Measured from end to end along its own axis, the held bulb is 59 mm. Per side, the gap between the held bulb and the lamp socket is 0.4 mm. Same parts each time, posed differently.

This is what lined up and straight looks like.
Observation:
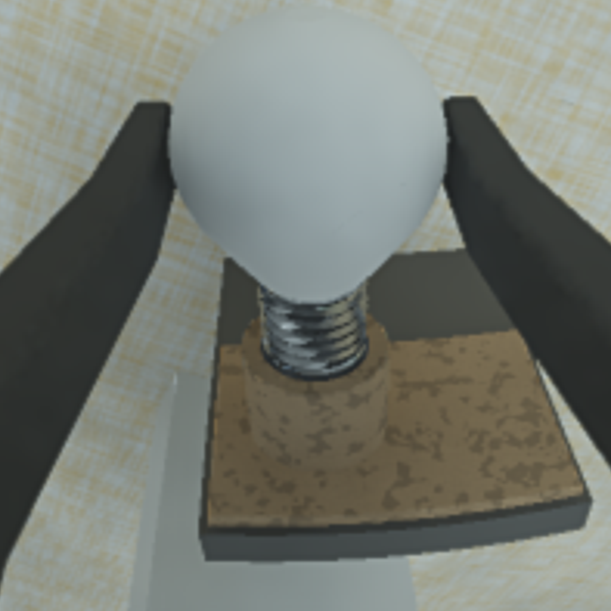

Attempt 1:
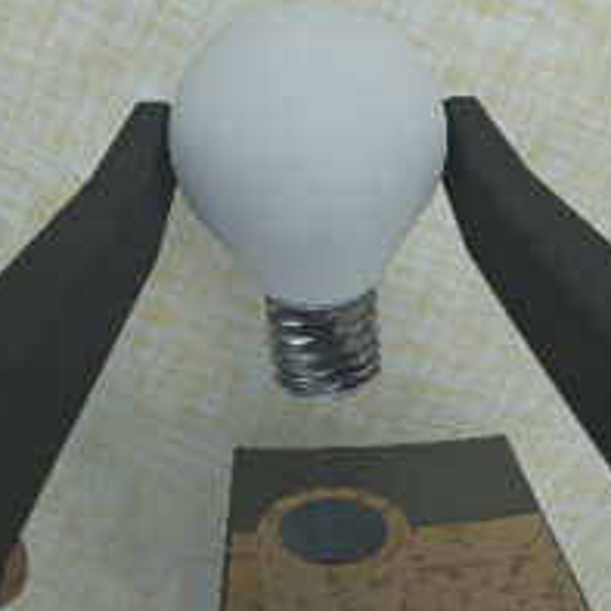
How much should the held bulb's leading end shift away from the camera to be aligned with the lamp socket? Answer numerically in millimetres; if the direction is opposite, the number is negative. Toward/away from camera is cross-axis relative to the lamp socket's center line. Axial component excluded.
-6

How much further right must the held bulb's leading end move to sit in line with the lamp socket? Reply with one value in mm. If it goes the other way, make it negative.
0

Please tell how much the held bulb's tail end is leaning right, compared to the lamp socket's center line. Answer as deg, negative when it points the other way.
-4

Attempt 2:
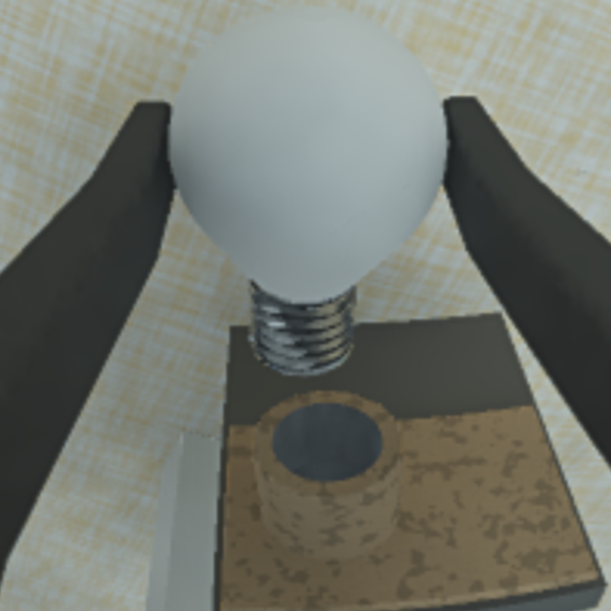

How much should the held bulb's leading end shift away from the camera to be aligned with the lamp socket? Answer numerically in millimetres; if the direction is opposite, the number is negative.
-12

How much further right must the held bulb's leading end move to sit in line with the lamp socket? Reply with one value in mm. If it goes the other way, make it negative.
3

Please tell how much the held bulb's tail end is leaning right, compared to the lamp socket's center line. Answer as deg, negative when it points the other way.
3

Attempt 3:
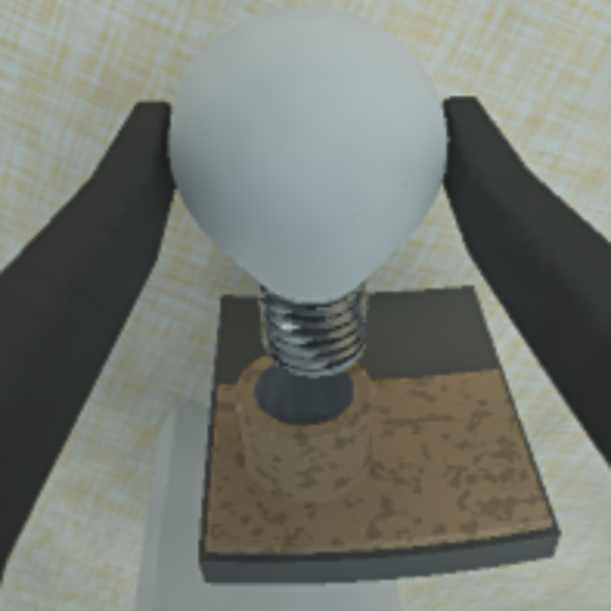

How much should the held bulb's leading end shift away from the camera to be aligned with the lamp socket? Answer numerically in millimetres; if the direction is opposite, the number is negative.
3

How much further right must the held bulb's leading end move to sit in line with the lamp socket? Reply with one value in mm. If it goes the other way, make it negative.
-2

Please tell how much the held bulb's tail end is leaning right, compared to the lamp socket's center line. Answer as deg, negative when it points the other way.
0

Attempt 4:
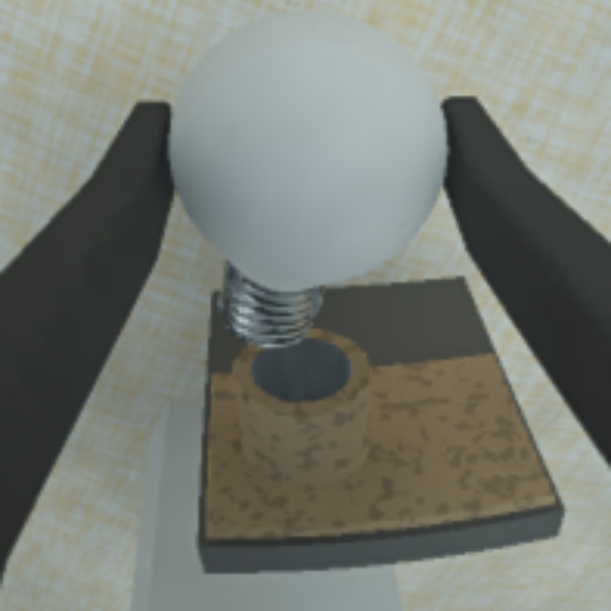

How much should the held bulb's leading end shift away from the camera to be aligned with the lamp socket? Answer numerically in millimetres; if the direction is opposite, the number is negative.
-2

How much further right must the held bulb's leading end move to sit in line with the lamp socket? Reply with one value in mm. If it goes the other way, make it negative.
5

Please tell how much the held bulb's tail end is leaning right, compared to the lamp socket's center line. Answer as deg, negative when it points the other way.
11

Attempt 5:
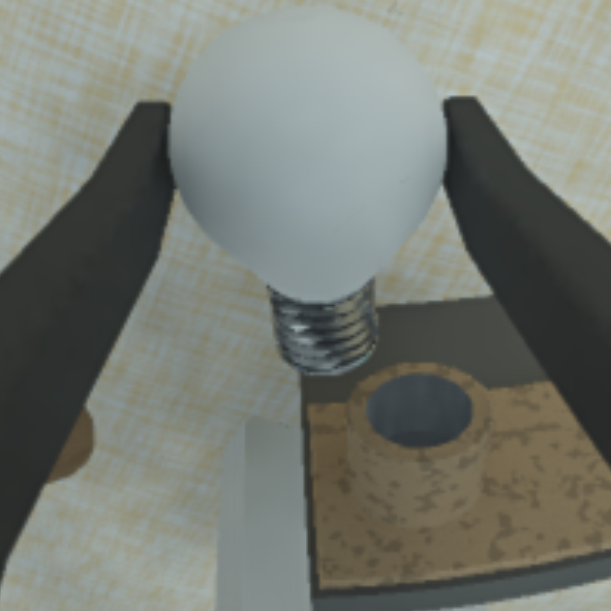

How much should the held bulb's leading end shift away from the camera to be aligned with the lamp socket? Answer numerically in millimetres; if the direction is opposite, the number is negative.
-5

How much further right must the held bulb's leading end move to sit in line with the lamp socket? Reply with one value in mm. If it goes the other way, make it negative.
15

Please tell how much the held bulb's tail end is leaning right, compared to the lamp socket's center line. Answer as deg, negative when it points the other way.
-2

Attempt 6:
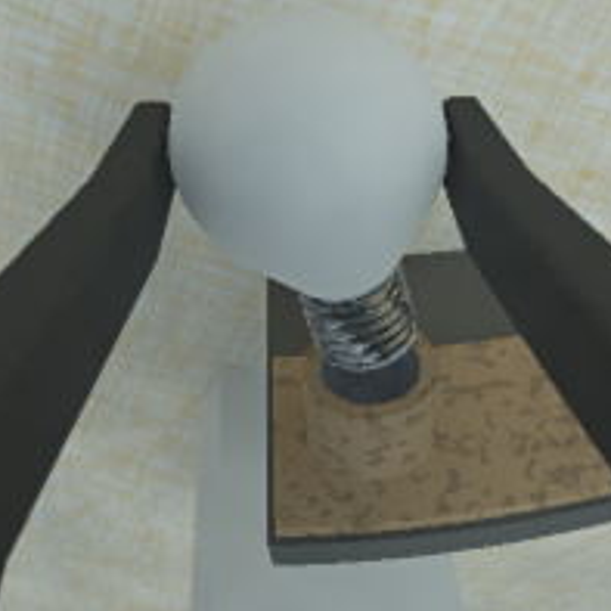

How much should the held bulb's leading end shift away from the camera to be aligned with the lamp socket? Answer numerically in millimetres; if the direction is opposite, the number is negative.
2

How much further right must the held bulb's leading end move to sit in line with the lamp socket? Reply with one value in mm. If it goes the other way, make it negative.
0

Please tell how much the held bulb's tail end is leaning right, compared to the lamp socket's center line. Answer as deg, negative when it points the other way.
-11

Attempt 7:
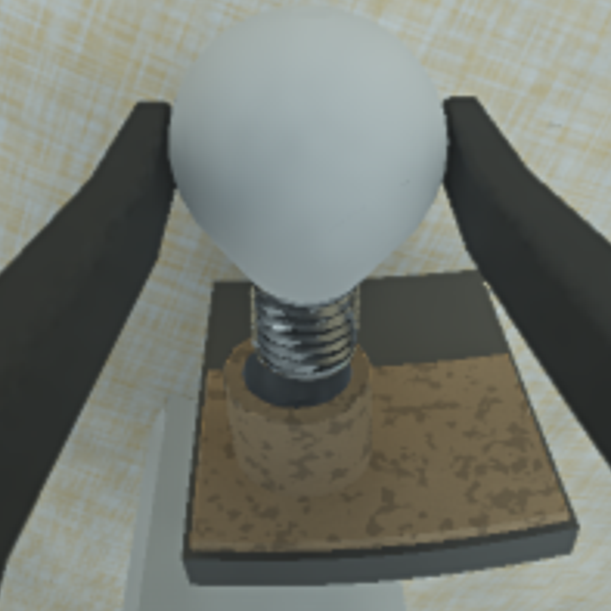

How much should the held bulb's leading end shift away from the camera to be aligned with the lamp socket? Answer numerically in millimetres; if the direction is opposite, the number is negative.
-2

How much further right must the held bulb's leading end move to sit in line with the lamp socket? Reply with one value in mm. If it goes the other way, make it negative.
-2

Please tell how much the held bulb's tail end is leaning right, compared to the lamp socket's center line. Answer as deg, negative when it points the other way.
3
